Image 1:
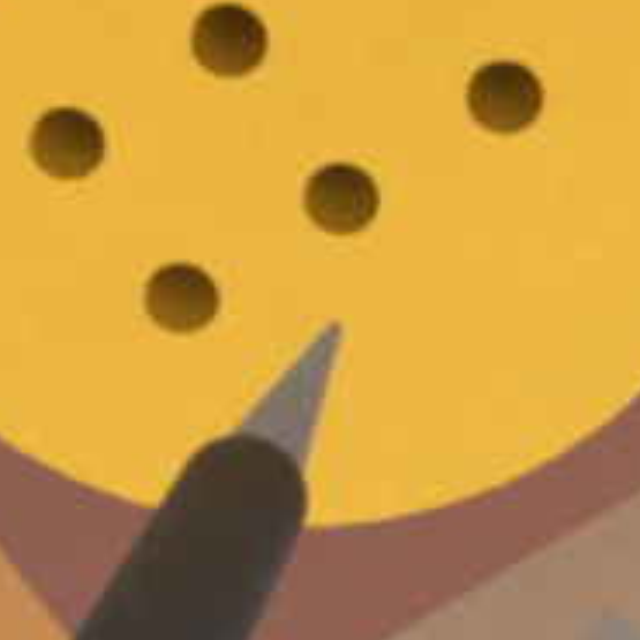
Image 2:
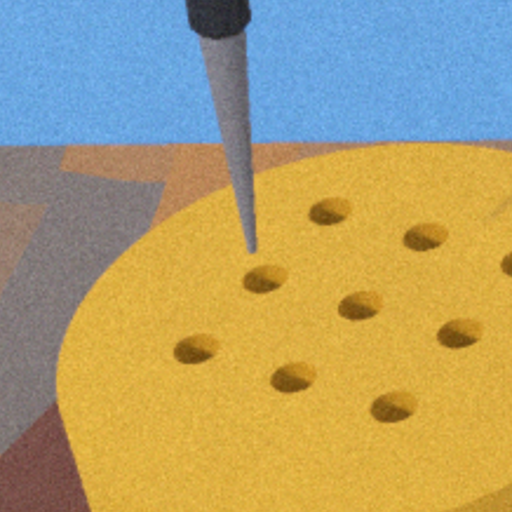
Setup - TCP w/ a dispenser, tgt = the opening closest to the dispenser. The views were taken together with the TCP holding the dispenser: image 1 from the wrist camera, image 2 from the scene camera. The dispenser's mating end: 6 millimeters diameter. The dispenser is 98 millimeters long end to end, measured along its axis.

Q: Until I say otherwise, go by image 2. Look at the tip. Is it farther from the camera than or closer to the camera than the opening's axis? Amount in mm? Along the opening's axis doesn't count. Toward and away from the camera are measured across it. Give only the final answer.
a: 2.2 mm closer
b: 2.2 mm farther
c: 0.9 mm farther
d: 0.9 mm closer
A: a
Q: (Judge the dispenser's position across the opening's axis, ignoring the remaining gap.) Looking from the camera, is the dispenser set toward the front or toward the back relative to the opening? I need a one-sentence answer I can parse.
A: It is set toward the front.
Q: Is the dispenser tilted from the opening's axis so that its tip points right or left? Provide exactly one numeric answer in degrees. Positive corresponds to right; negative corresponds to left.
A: -5
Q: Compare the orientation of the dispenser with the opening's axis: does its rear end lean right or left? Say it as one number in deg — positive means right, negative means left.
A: 5
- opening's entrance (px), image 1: [341, 199]
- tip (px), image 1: [335, 329]
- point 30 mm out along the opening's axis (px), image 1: [297, 345]
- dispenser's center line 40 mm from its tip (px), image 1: [219, 540]
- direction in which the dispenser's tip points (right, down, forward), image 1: [0.05, -0.13, 0.99]
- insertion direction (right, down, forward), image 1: [0.00, -0.24, 0.97]
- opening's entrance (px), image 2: [293, 377]
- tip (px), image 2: [252, 251]
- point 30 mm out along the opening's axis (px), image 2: [248, 199]
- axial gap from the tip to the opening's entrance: 23.4 mm
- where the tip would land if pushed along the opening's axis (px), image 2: [288, 389]
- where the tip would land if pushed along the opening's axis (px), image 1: [364, 217]
